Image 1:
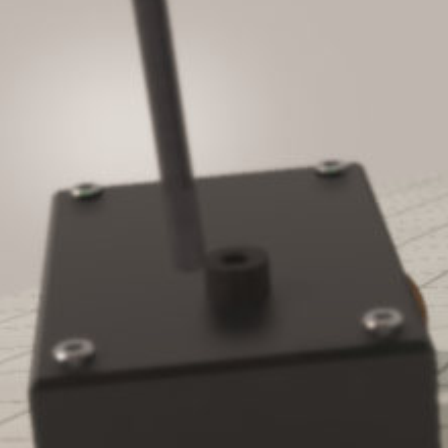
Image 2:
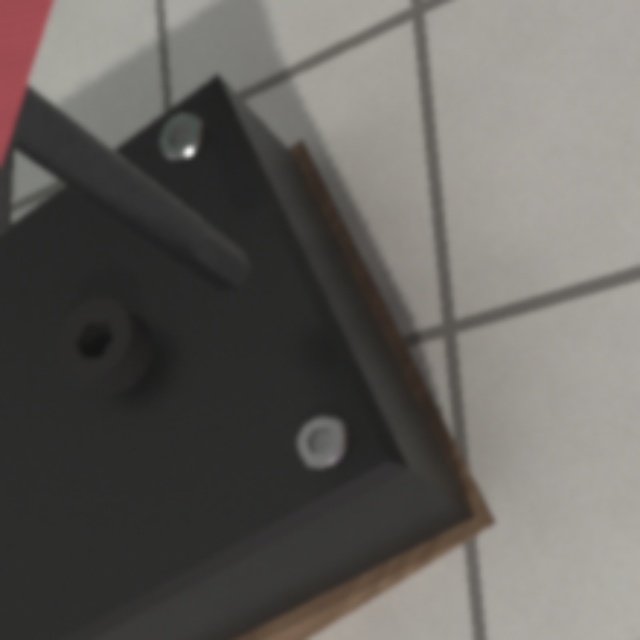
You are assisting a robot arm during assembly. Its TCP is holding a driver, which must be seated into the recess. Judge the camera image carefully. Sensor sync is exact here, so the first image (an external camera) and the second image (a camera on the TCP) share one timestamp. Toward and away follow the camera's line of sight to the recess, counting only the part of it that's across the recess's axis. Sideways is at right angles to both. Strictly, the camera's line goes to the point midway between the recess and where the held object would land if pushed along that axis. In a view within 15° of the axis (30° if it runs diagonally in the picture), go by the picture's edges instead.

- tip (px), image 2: [231, 271]
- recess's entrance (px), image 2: [93, 338]
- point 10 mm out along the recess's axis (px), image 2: [40, 305]
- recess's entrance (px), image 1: [235, 257]
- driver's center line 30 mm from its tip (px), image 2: [62, 147]
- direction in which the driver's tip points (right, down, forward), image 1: [0.12, 0.95, 0.30]

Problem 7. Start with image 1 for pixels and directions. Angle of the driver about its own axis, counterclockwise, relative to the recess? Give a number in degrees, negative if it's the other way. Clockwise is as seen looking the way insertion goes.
0.0

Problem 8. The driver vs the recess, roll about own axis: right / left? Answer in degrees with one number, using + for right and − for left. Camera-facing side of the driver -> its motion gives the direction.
0.0
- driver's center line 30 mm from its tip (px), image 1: [151, 16]

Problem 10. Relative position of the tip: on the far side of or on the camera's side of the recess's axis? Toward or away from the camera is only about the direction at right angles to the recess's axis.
camera's side
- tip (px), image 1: [190, 267]
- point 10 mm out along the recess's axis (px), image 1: [229, 182]
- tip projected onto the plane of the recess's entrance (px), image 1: [194, 313]

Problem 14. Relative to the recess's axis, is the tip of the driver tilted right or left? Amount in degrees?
right, 3.3°

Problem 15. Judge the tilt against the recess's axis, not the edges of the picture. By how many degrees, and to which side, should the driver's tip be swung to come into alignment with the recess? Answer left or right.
3.3 degrees, left
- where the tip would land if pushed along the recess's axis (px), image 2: [257, 293]

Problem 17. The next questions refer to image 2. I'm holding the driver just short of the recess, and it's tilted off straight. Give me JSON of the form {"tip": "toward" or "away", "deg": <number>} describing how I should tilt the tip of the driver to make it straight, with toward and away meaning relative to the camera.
{"tip": "toward", "deg": 2.7}
